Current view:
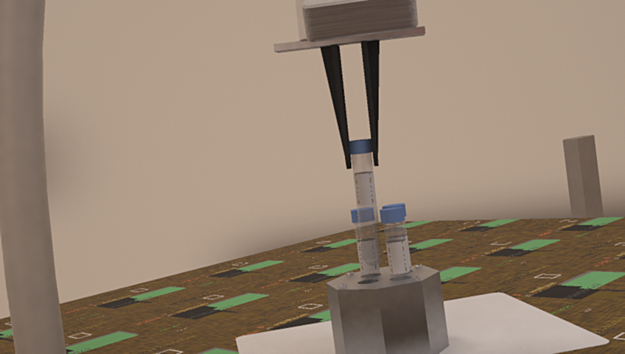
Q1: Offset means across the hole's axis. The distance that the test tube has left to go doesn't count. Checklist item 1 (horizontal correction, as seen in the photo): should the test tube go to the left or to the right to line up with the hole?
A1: Left
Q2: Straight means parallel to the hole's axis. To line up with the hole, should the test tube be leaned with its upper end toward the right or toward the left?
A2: Its upper end should be leaned toward the left.
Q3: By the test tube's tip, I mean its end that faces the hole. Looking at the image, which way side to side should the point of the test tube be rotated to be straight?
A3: Right
